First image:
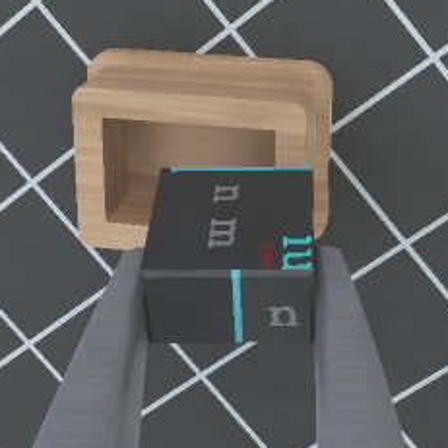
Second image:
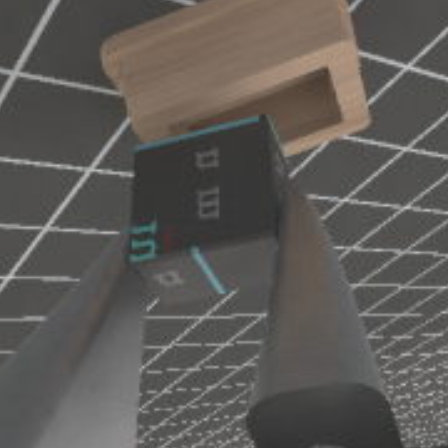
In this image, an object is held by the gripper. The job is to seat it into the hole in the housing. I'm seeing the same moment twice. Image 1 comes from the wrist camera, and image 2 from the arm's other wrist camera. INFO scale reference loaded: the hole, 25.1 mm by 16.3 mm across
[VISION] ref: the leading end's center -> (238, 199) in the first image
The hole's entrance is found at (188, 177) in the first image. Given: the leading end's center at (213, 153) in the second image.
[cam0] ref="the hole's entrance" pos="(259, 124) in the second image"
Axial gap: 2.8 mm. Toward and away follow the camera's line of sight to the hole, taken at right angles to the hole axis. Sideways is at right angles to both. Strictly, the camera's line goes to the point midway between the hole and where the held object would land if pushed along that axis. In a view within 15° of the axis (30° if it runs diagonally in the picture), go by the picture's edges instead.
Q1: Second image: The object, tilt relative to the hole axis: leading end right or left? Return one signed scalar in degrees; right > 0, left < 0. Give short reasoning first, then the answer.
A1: Leading end at (213, 153)
20 mm back along its center line: (216, 262)
If it were straight, that would be at (247, 270)
The difference has a component of 26.1 px left
At about 7.22 px/mm, that's 26.1 / 7.22 = 3.6 mm
Its back end leans asin(3.6 / 20) = 10° that way, so its leading end points right
=> 10
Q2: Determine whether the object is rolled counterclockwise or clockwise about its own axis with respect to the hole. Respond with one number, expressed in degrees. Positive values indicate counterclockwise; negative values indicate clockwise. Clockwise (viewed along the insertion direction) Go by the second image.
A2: 1
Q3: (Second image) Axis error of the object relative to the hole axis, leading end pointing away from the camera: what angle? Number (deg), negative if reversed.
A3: 12
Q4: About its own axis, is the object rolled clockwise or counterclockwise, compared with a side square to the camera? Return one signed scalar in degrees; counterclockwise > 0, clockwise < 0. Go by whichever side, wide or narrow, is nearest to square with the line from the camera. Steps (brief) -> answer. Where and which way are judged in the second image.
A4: Across its leading end, its midline runs from (154, 167) to (274, 138)
Square to the camera, that would run from (149, 154) to (277, 152)
So it's rolled about 19° counterclockwise
=> 19
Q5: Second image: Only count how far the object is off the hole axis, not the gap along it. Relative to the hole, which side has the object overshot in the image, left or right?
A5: Left
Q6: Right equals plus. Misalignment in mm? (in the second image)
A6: -8.0 mm
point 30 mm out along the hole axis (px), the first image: (118, 282)
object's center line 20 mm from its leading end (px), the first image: (230, 300)
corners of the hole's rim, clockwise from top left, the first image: (101, 117), (275, 130), (273, 237), (105, 222)
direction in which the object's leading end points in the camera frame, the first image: [-0.01, -0.50, 0.87]
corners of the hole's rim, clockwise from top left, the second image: (165, 126), (327, 65), (344, 121), (200, 175)
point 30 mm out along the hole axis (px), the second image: (317, 300)
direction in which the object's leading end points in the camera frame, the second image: [-0.08, -0.81, 0.59]
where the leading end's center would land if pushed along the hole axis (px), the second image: (209, 138)
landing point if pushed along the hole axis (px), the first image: (242, 190)
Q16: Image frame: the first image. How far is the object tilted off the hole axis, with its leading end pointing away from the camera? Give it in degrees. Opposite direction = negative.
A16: -7
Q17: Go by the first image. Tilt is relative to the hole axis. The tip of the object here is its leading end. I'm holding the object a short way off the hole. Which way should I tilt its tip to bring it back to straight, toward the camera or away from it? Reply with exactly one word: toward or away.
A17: away
